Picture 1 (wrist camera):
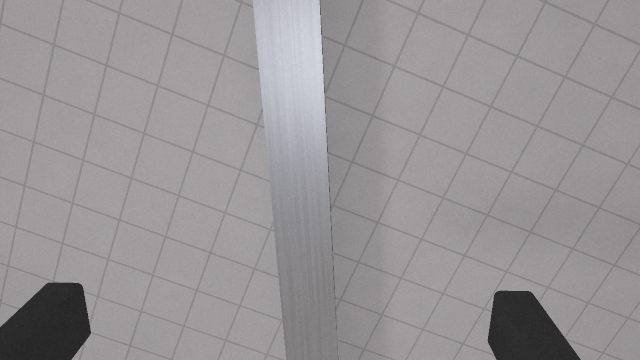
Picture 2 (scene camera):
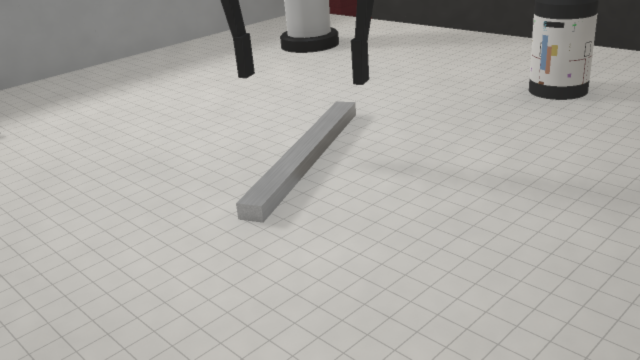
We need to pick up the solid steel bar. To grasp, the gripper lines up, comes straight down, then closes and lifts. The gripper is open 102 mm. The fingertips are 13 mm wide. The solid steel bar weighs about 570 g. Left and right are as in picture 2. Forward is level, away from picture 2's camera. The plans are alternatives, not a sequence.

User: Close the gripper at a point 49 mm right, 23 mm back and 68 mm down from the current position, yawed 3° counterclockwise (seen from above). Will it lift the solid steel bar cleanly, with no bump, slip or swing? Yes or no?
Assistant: No

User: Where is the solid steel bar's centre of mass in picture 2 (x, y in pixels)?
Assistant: (306, 151)

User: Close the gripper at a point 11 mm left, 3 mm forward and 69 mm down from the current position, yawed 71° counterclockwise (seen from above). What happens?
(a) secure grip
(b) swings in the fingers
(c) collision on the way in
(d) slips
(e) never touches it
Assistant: c

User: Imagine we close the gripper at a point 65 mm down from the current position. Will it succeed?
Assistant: Yes.

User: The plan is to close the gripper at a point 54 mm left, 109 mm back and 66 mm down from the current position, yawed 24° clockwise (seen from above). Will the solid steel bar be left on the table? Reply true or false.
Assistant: true

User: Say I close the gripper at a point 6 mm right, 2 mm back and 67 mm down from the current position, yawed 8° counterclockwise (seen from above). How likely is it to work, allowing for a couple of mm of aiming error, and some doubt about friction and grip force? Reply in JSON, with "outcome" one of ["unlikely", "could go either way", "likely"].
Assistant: {"outcome": "likely"}

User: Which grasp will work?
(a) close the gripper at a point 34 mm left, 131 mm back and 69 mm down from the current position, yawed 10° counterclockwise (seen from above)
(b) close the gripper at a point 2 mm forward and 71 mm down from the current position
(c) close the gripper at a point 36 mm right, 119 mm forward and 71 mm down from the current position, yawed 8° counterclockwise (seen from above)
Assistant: (b)
